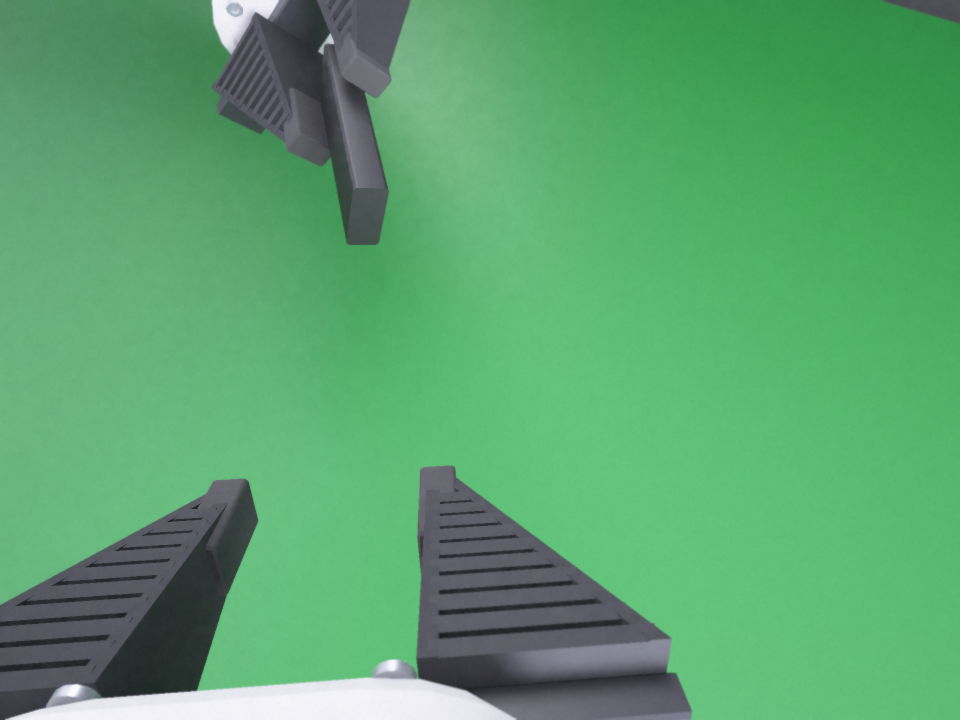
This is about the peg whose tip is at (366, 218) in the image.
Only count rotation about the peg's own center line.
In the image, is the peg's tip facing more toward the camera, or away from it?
toward
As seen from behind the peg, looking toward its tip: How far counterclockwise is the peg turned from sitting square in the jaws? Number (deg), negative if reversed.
-29
